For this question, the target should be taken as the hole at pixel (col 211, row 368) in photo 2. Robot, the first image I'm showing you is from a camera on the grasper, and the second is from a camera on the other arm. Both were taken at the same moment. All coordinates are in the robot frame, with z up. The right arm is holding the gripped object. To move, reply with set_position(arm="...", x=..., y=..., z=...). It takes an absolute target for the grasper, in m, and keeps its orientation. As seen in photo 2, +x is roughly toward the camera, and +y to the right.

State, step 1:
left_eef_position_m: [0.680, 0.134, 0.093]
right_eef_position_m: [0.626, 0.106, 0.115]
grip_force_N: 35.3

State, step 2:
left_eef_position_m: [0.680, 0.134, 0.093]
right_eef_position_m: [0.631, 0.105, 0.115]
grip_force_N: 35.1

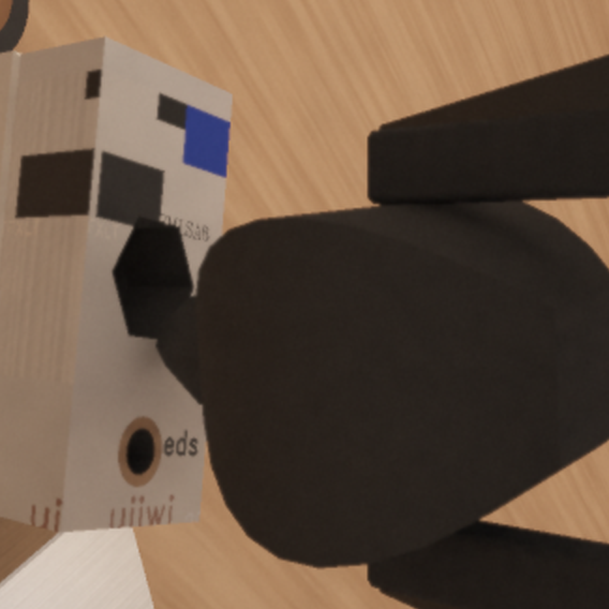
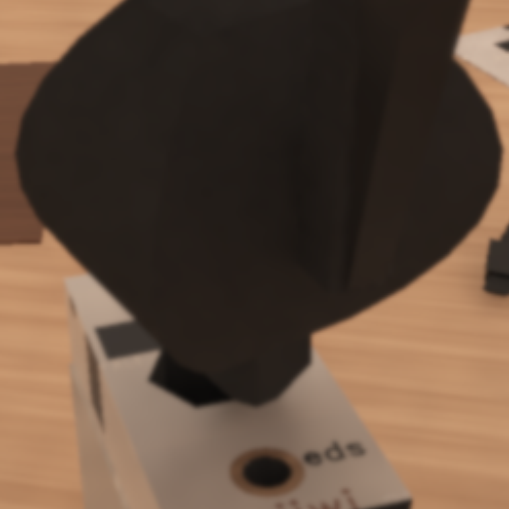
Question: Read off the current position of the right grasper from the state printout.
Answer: [0.631, 0.105, 0.115]
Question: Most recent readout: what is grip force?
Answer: 35.1 N
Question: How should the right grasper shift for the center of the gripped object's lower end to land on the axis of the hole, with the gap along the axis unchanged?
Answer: set_position(arm="right", x=0.625, y=0.099, z=0.115)
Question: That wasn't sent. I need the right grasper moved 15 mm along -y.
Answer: set_position(arm="right", x=0.631, y=0.090, z=0.115)
